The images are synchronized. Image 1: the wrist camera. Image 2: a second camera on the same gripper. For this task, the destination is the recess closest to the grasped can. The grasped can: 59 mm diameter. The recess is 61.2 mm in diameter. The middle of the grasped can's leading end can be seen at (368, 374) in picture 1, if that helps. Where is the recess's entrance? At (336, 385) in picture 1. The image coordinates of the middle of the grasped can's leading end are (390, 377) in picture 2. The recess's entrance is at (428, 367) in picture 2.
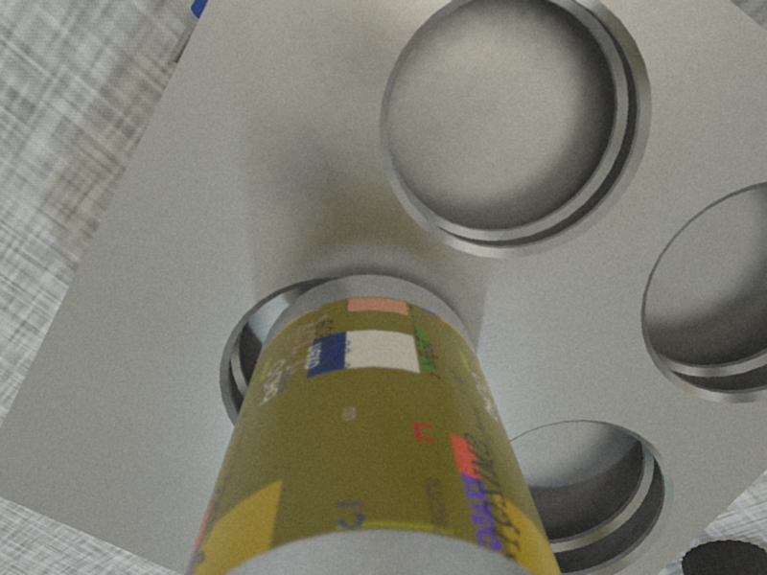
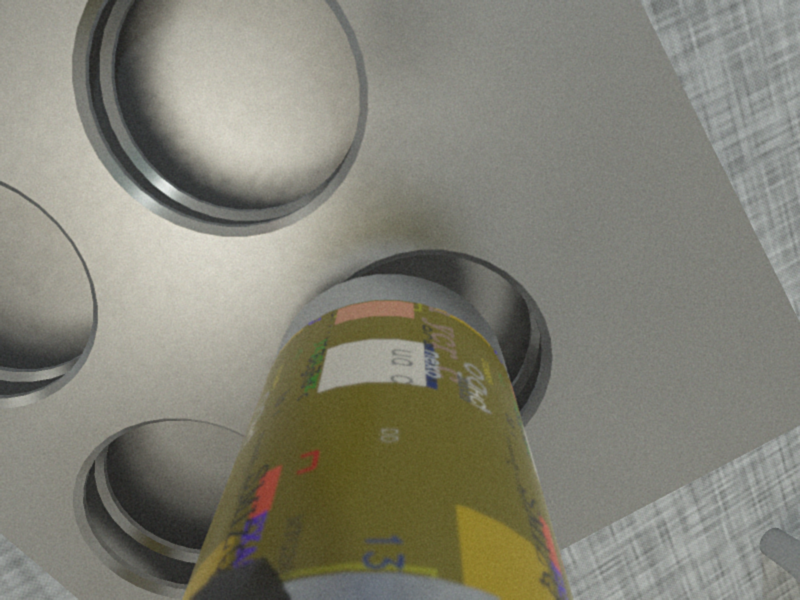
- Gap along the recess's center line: 2.5 mm
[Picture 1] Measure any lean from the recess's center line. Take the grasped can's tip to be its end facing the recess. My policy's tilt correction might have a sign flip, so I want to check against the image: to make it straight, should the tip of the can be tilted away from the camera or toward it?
The tip should be tilted toward the camera.
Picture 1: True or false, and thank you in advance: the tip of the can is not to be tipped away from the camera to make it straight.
True
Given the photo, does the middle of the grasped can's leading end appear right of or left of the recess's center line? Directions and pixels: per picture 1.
Right
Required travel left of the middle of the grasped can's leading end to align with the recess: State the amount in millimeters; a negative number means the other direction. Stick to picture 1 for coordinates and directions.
+8.5
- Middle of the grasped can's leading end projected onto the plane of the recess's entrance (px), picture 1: (368, 369)
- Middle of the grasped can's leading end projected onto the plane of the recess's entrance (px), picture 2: (390, 372)
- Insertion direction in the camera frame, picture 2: [-0.02, -0.38, 0.93]
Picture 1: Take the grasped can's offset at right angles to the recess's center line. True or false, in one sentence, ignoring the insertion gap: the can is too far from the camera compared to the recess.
False, it is not too far from the camera.
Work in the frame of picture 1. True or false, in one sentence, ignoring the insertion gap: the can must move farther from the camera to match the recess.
True, it must move farther from the camera.
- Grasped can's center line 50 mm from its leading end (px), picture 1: (370, 493)
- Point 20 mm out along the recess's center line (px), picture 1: (332, 427)
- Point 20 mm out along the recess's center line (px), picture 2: (433, 407)
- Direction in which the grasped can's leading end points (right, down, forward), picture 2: [0.01, -0.40, 0.92]
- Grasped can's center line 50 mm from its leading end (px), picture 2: (384, 510)
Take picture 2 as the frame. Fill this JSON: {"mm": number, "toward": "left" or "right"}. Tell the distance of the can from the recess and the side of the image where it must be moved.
{"mm": 10.3, "toward": "right"}
